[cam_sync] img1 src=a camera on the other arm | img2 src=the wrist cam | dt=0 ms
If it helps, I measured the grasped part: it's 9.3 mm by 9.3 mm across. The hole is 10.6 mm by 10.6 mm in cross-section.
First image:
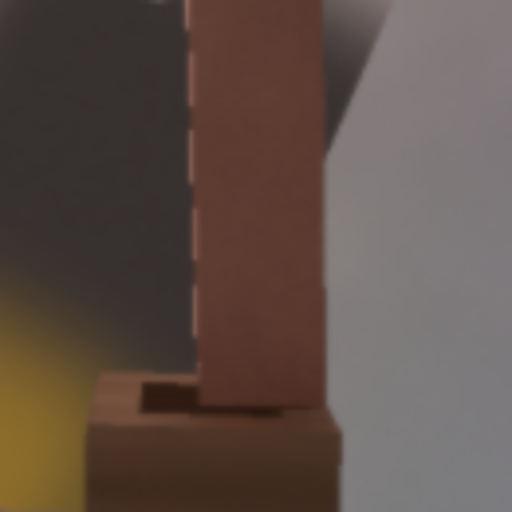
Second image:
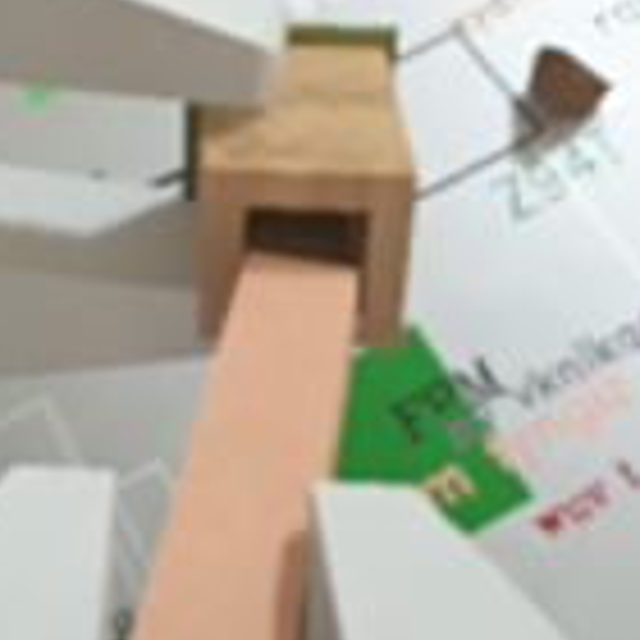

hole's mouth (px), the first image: [209, 398]
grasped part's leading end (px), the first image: [258, 385]
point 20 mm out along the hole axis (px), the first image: [212, 140]
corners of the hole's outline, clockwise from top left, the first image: [142, 381], [272, 385], [284, 417], [138, 412]
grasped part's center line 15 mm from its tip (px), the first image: [254, 196]
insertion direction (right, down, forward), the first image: [-0.02, 1.00, -0.06]
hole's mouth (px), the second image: [303, 260]
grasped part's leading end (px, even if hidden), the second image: [300, 304]
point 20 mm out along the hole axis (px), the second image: [324, 426]
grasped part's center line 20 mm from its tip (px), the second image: [264, 461]
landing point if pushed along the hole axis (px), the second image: [299, 296]
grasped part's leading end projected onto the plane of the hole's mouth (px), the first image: [258, 400]
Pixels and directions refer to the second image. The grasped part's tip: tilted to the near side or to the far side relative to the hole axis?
far side
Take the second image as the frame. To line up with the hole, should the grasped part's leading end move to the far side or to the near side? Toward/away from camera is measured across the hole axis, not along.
near side
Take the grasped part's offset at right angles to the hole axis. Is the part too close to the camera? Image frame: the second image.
No.
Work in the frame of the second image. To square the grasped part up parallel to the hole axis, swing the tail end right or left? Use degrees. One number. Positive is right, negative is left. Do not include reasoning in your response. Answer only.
11
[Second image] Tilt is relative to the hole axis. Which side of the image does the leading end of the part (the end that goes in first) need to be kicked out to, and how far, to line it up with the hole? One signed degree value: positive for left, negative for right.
11°
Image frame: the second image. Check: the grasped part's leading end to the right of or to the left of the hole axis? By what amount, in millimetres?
left, 0.8 mm
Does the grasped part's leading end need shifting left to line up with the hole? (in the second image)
no
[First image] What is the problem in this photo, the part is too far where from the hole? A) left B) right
B
